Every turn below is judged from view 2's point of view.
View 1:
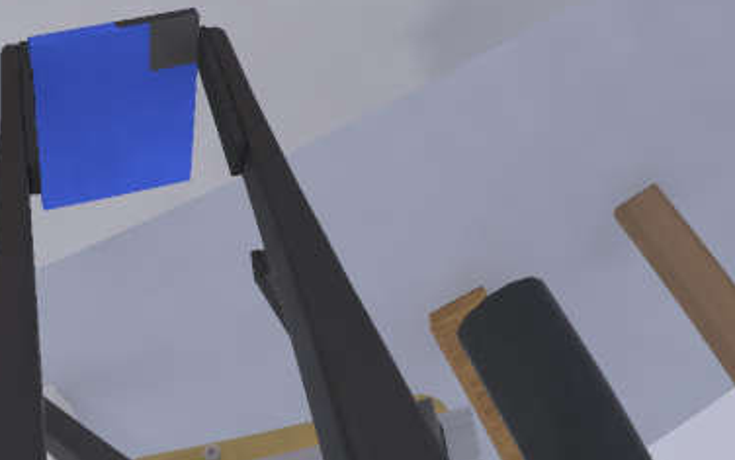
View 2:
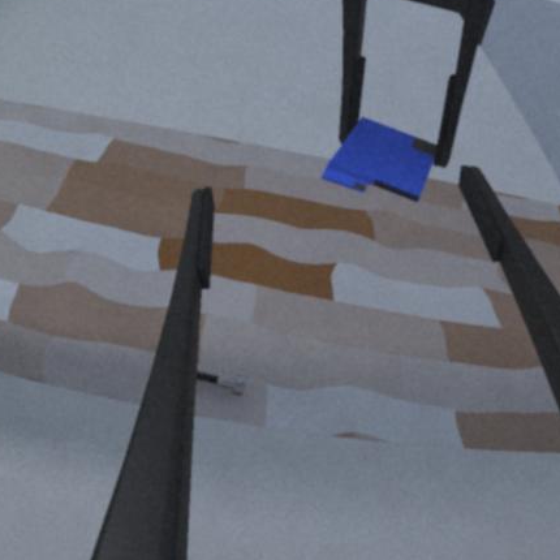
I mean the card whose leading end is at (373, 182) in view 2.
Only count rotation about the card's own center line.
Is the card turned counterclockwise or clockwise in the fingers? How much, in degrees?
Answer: 9° clockwise
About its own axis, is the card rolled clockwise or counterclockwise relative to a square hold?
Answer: Clockwise
